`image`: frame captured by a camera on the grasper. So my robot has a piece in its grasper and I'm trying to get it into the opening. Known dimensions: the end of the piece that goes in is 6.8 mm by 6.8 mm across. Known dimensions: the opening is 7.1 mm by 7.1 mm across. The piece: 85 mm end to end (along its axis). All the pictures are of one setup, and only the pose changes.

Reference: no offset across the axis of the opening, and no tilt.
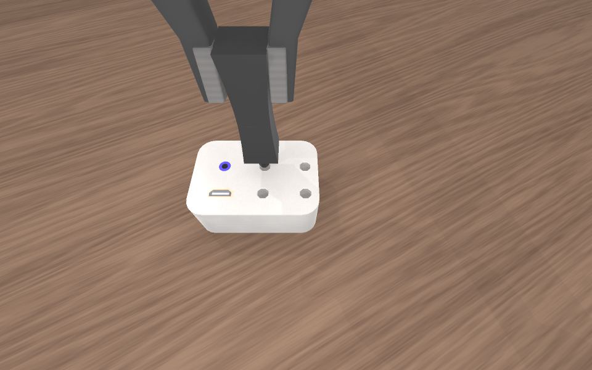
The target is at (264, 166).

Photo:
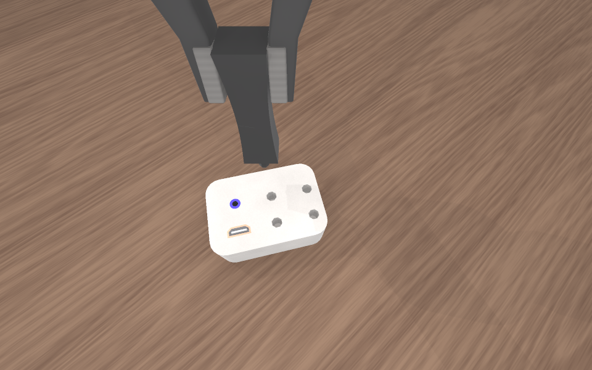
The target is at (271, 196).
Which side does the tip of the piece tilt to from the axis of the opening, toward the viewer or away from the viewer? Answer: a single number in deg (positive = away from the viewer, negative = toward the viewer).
-5.1

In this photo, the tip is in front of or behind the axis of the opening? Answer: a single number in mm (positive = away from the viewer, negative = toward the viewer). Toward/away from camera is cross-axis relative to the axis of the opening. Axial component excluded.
13
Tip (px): (264, 164)

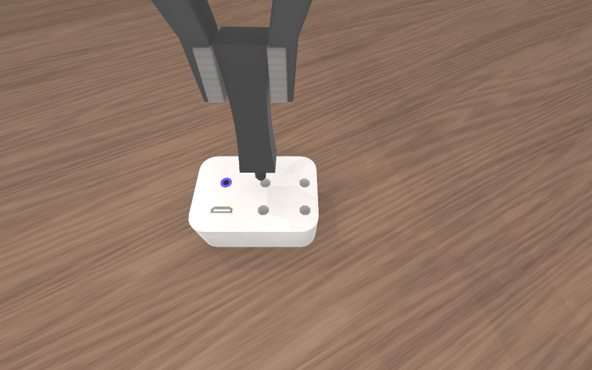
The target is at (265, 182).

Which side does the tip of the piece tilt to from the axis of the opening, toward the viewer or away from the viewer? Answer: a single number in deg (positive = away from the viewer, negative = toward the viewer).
-9.9

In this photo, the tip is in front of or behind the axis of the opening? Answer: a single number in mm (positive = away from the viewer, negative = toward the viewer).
-3
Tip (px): (261, 177)

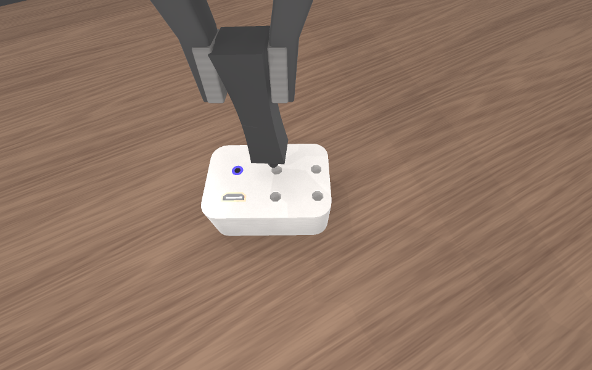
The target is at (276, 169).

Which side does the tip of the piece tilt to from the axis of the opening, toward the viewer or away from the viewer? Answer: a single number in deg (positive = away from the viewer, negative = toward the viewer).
-0.6

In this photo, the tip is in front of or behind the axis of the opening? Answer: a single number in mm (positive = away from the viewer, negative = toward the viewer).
1
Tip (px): (273, 164)

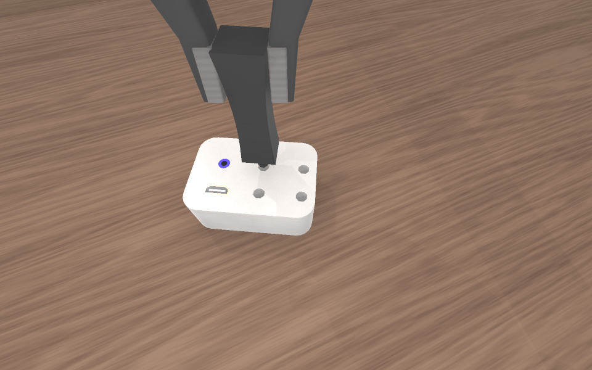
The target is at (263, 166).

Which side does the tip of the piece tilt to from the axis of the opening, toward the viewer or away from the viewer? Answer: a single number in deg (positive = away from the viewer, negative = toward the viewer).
0.1

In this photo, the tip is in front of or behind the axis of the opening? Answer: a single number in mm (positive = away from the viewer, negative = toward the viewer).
0
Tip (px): (263, 164)

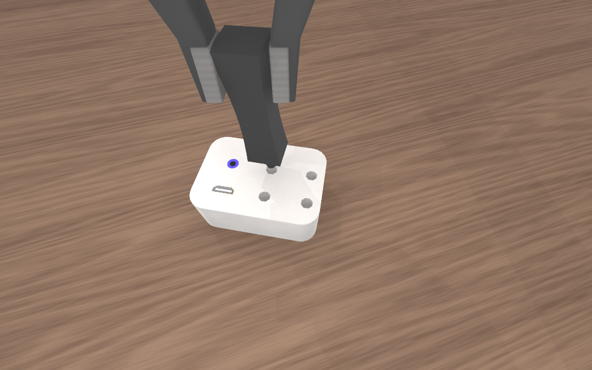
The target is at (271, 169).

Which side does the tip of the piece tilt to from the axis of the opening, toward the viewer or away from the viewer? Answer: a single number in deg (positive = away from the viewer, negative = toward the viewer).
-1.2

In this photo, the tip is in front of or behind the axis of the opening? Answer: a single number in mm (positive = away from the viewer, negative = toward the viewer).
2
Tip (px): (271, 165)

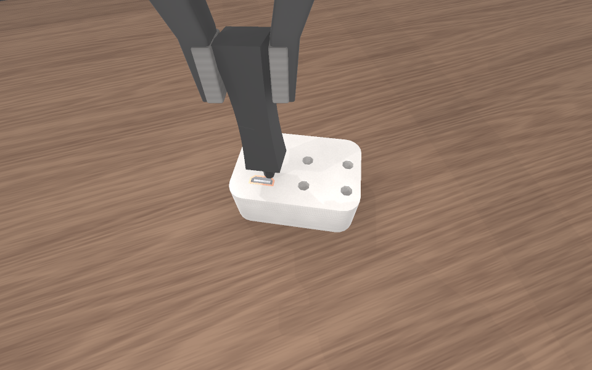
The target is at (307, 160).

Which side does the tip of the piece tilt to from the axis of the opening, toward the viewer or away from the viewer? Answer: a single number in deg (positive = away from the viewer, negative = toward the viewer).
-6.2

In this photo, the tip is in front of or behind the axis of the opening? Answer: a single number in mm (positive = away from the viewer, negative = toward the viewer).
-12
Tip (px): (269, 175)

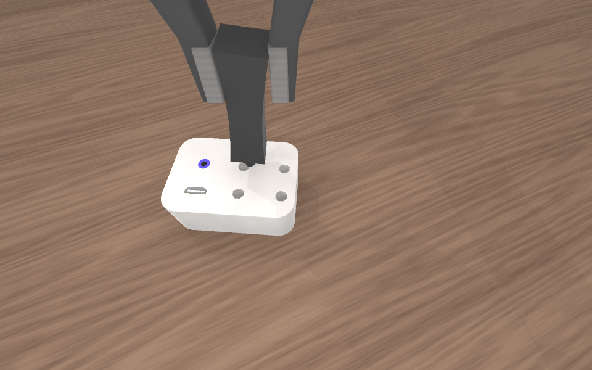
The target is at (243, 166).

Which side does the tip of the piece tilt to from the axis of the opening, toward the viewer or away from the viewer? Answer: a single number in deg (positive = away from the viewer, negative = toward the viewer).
2.6
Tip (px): (250, 163)
